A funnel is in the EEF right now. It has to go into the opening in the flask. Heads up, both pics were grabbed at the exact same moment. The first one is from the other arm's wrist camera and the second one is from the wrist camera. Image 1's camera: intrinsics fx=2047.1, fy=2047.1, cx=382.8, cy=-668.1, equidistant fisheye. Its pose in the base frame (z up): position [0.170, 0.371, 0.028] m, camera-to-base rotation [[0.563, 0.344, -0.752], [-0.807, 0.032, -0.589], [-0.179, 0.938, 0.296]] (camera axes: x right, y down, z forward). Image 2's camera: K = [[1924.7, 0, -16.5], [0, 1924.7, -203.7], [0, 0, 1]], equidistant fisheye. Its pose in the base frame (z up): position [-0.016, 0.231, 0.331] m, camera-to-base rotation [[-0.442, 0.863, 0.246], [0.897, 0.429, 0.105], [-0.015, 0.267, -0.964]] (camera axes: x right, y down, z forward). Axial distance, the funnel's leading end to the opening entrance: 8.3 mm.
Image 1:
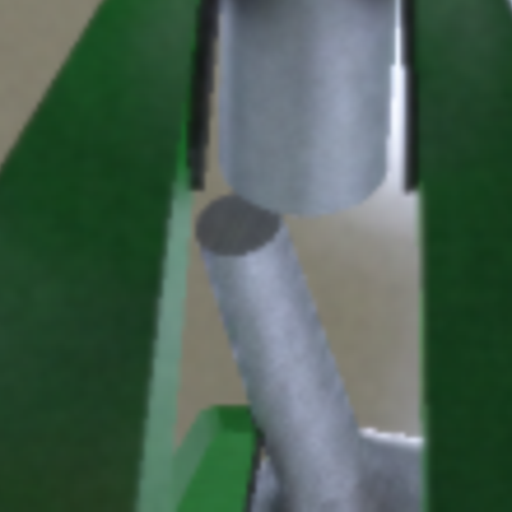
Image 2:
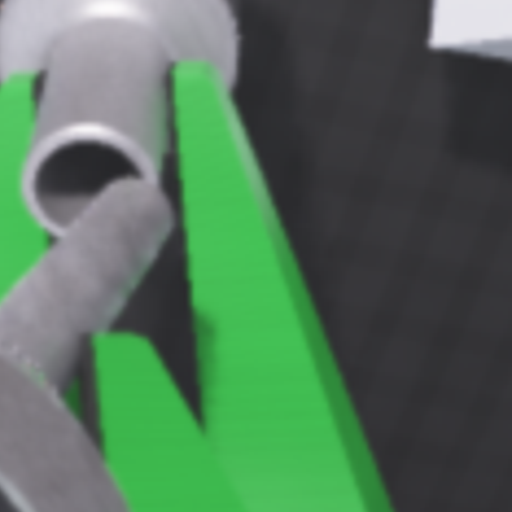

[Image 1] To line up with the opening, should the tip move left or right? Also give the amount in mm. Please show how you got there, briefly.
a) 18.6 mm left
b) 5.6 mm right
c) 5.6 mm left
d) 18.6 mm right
Tip at (238, 223), opening at (303, 165)
Gap along the axis ≈ 8.3 mm
Pushed straight in, it lands at (239, 153)
Its miss has a component of 64.6 px left
Scale that way ≈ 11.44 px/mm
Offset = 64.6 / 11.44 = 5.6 mm
So: b
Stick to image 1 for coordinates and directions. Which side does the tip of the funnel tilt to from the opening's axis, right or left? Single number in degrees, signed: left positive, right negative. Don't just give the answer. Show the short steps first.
Tip at (238, 223)
30 mm back along its center line: (302, 412)
If it were straight, that would be at (236, 443)
The difference has a component of 65.9 px right
At about 10.15 px/mm, that's 65.9 / 10.15 = 6.5 mm
Its tail end leans asin(6.5 / 30) = 13° that way, so its tip points left
So: 13
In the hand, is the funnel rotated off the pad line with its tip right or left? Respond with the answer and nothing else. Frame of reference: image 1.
left
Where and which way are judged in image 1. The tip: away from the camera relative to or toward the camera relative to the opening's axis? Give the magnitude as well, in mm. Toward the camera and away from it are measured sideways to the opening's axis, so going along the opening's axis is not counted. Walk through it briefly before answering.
Image 1: tip at (238, 223), opening at (303, 165)
Image 2: tip at (134, 214), opening at (89, 188)
Let g be the gap along the axis, d the offset away from image 1's camera, and s the offset to the right in image 1
s ≈ -5.6 mm
In image 1 it looks 5.6 mm out along the axis: 0.77 g - 0.63 d - 0.01 s = 5.6
In image 2 it looks 1.7 mm out along the axis: 0.5 g - 0.83 d + 0.23 s = 1.7
Solving: g = 8.4 mm, d = 1.5 mm
So: away, 1.5 mm
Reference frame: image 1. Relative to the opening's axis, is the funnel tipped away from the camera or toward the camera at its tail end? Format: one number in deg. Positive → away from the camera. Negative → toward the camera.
7
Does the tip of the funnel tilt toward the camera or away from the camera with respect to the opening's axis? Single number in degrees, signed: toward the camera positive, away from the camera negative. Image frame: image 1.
7
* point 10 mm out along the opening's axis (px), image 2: (79, 236)
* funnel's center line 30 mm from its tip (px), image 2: (34, 344)
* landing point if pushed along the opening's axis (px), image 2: (140, 174)
